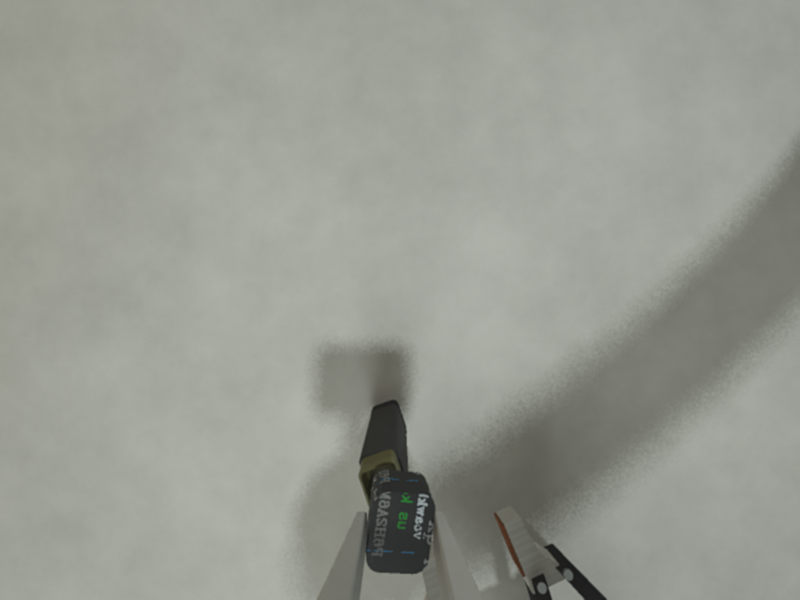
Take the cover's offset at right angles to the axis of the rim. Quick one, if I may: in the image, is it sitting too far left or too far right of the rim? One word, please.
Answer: right
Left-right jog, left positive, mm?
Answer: 6.6 mm
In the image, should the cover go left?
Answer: Yes
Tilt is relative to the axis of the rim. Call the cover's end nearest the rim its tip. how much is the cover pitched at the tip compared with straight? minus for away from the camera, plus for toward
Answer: -3°
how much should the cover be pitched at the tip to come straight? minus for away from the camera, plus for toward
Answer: +3°
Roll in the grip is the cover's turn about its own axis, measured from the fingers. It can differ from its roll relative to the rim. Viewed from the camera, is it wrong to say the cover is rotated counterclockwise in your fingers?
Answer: Yes
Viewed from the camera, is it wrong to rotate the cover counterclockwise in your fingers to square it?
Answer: No
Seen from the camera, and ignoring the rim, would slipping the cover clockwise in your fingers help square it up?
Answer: No
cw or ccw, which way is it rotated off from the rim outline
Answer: cw
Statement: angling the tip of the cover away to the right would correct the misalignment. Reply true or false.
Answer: true
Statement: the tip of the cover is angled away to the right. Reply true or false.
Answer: false
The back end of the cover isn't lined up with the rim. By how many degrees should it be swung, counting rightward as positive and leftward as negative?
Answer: -6°
